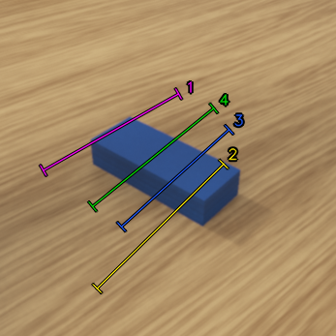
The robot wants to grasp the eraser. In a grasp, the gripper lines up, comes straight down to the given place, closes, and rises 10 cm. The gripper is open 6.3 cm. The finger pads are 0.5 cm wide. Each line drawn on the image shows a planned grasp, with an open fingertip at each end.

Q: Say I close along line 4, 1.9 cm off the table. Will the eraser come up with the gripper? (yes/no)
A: no
